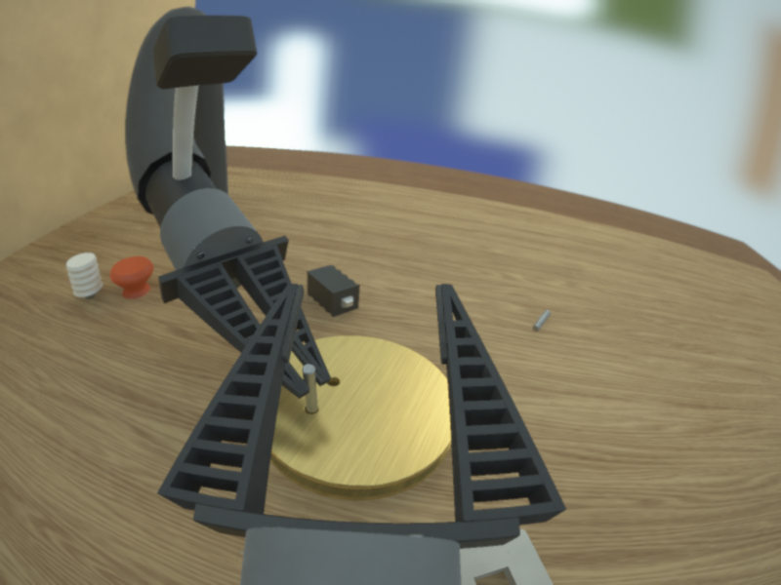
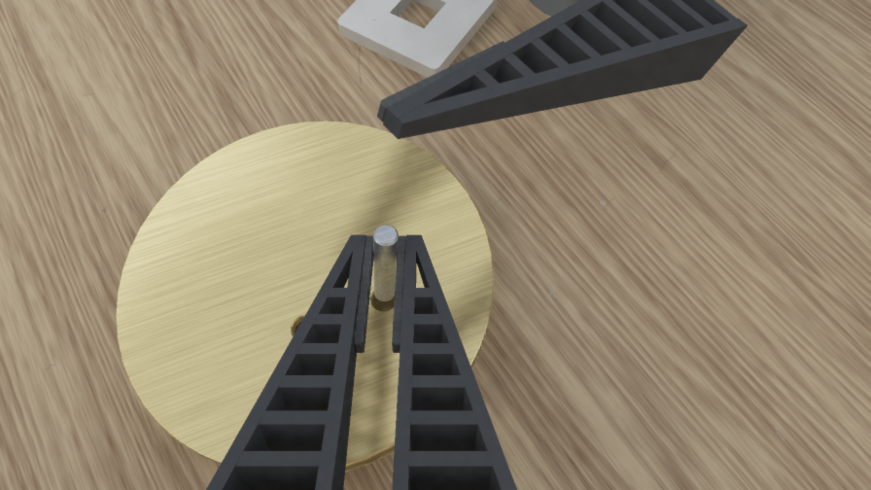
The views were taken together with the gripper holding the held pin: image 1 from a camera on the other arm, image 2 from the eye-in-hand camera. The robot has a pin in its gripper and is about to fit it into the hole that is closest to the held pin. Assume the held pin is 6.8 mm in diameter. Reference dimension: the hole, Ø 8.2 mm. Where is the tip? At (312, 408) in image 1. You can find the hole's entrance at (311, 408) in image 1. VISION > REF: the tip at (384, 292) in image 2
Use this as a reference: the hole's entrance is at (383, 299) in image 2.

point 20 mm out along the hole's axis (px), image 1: (310, 384)
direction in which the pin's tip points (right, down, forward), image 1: [-0.11, 0.79, 0.61]
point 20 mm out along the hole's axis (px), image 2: (376, 276)
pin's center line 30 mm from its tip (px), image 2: (385, 245)
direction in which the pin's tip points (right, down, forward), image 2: [-0.08, 0.52, 0.85]
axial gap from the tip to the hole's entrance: 2 mm
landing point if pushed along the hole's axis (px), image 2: (385, 294)
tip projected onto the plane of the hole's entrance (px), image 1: (312, 410)
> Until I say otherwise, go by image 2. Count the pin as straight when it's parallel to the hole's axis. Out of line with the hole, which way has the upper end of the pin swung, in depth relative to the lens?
Away from the lens
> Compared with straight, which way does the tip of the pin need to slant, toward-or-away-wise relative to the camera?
Away from the camera
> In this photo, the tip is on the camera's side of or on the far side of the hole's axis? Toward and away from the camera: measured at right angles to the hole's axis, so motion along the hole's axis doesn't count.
far side
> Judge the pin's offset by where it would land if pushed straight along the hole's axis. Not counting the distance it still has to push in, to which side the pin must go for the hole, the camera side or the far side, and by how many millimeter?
To the camera side, 1 mm.
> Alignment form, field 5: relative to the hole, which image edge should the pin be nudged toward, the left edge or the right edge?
Left edge
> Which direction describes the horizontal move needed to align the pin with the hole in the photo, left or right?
Left
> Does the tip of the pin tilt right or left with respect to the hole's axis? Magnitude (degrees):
left, 7.4°
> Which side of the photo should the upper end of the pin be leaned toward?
The left.
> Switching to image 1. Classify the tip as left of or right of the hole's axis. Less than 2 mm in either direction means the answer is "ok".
ok
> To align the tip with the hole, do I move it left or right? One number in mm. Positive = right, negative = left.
-1
